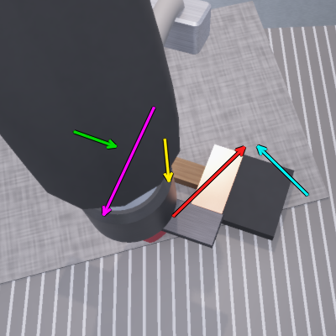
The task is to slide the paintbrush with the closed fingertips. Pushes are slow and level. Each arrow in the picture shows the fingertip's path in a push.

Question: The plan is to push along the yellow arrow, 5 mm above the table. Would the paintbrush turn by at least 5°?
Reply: Yes.
